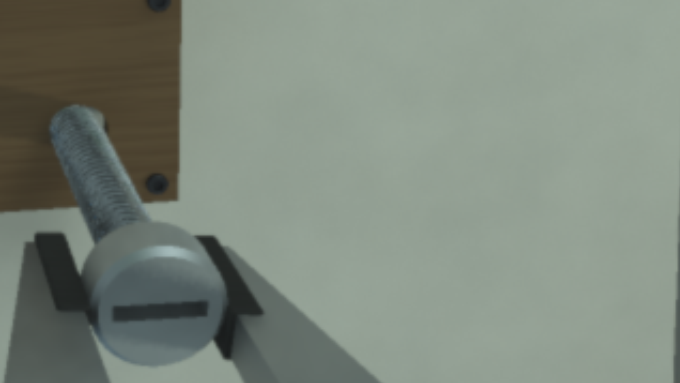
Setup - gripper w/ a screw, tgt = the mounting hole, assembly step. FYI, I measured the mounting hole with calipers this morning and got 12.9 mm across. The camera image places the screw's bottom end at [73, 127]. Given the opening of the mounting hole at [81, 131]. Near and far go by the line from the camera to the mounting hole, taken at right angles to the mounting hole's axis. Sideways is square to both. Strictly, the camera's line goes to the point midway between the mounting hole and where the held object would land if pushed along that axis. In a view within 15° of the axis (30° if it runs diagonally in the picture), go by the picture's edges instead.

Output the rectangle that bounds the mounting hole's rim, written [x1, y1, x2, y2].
[54, 106, 108, 156]
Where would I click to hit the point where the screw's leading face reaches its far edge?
[83, 147]
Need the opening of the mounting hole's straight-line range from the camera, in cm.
25.0 cm
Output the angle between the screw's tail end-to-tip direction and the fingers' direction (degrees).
0
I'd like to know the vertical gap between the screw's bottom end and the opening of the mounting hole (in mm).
1.1
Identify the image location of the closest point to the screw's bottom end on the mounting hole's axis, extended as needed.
[82, 133]
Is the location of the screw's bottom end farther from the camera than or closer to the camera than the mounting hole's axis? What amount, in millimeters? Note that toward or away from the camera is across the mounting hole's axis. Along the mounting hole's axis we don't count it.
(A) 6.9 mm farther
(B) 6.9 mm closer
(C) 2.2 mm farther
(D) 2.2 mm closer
D
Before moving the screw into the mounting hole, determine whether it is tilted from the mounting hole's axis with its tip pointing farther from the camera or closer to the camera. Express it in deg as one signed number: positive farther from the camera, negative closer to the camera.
0
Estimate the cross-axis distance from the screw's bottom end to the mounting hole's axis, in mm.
2.5
